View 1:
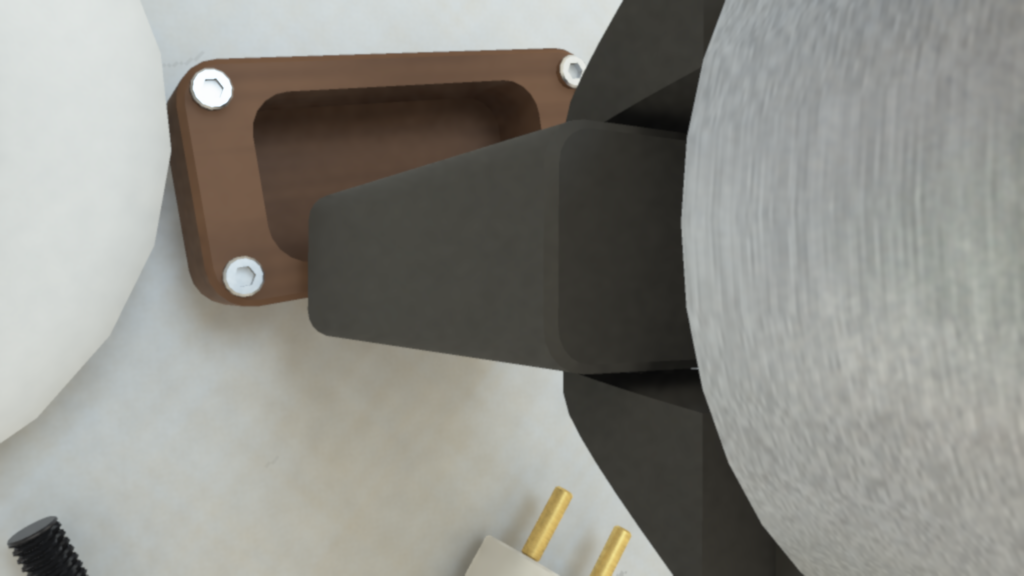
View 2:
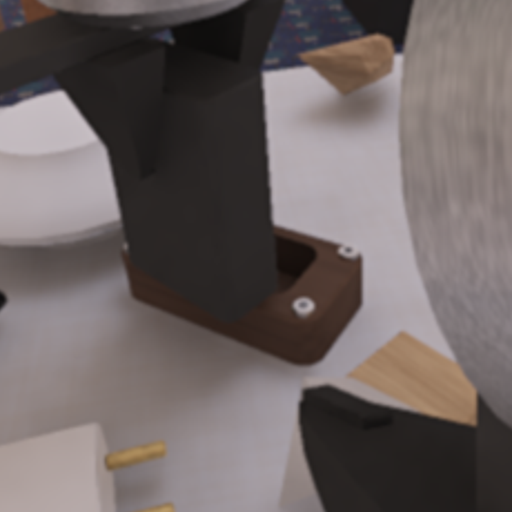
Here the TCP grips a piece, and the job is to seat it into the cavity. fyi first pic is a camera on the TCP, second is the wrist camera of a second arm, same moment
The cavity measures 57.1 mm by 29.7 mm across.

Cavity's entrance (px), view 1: x=415, y=165
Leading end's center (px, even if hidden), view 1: x=444, y=268
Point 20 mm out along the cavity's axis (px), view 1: x=461, y=149
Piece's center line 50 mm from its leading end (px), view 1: x=611, y=259
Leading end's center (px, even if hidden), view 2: x=201, y=273
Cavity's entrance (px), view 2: x=234, y=250
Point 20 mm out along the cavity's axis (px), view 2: x=227, y=203
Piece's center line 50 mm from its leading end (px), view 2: x=182, y=142
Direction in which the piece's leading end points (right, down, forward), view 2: [0.06, 0.85, 0.53]
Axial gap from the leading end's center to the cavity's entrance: 4 mm
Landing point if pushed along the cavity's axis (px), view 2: x=202, y=283
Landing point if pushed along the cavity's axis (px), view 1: x=435, y=268

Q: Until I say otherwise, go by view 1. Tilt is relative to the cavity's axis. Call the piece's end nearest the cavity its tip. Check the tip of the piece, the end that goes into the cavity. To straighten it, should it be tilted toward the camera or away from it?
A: Away from it

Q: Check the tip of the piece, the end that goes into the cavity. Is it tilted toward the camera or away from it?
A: Toward the camera

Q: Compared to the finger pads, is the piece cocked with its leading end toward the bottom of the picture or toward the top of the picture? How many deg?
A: 0°

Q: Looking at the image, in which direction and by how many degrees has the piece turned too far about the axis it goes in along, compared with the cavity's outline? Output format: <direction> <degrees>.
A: clockwise 10

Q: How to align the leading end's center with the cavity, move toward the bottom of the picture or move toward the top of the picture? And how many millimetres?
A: Up, 20 mm

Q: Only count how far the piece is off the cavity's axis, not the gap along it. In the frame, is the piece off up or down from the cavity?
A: down
